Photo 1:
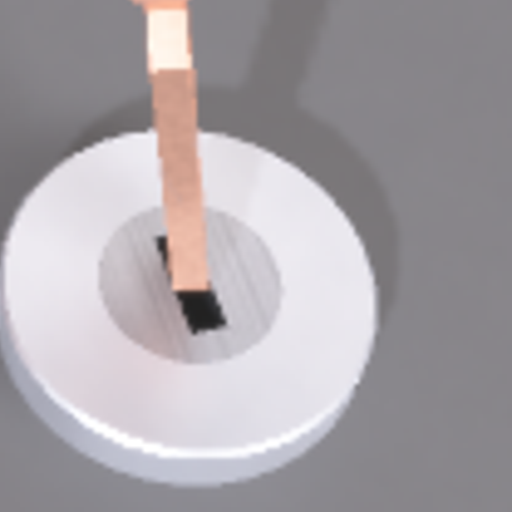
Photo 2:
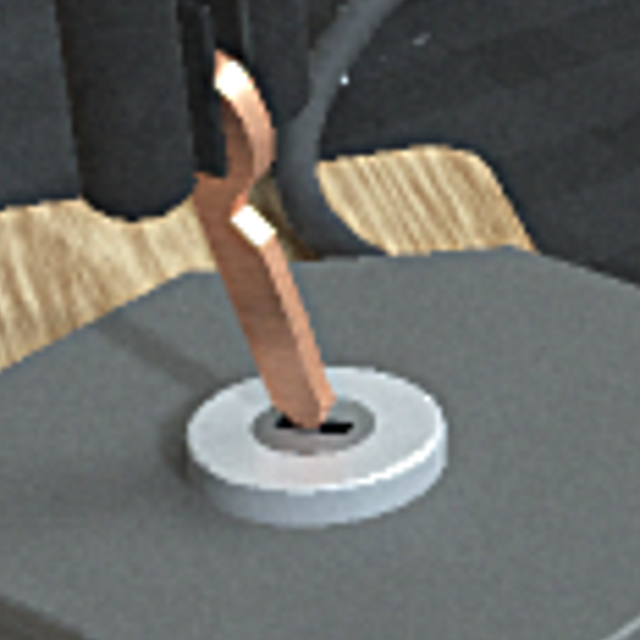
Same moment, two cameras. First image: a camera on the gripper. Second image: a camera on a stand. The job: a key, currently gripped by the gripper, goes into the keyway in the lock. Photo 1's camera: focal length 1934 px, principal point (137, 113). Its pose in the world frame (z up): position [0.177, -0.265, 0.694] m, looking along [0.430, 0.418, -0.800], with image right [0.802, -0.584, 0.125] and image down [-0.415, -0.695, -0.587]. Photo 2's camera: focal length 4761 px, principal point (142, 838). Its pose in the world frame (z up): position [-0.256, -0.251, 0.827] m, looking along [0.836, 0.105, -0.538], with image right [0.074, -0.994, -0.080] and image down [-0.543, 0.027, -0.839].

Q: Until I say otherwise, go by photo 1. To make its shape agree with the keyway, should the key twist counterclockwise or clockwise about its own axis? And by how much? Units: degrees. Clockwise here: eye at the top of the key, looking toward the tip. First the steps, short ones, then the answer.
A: Across its tip, its midline runs from (174, 279) to (208, 277)
Matched to the keyway, that would run from (175, 283) to (207, 273)
So it's rolled about 19° clockwise
Final answer: counterclockwise, 19°
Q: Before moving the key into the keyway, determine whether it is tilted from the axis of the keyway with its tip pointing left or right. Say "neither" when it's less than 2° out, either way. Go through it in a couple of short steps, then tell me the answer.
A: Tip at (191, 278)
20 mm back along its center line: (174, 93)
If it were straight, that would be at (233, 131)
The difference has a component of 67.5 px left
At about 14.05 px/mm, that's 67.5 / 14.05 = 4.8 mm
Its top leans asin(4.8 / 20) = 14° that way, so its tip points right
Final answer: right
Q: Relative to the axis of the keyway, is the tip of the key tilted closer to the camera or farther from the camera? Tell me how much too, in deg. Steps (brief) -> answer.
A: Tip at (191, 278)
20 mm back along its center line: (174, 93)
If it were straight, that would be at (233, 131)
The difference has a component of 27.1 px farther from the camera
At about 11.16 px/mm, that's 27.1 / 11.16 = 2.4 mm
Its top leans asin(2.4 / 20) = 7° that way, so its tip points closer to the camera
Final answer: closer, 7°
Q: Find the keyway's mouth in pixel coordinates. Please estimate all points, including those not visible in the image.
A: (190, 281)
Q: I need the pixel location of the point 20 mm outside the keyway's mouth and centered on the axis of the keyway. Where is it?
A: (232, 135)
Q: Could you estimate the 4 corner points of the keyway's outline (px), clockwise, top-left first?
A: (153, 238), (189, 230), (228, 326), (191, 335)
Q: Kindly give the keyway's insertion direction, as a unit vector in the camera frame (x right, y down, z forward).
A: [-0.13, 0.59, 0.80]
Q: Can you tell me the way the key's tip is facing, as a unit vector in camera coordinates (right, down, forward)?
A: [0.08, 0.72, 0.69]
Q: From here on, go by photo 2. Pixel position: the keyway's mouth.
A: (313, 425)
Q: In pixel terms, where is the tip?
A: (313, 420)
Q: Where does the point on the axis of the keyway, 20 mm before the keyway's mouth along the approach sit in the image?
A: (303, 271)
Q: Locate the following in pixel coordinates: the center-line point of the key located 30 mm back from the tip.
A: (228, 204)
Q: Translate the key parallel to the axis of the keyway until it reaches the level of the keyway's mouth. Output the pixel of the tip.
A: (314, 425)
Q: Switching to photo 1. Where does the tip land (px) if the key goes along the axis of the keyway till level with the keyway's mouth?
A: (190, 282)
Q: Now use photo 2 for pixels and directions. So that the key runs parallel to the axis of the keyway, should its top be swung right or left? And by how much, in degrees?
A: right, 15°
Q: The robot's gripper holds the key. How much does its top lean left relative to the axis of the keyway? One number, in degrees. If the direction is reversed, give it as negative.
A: 15
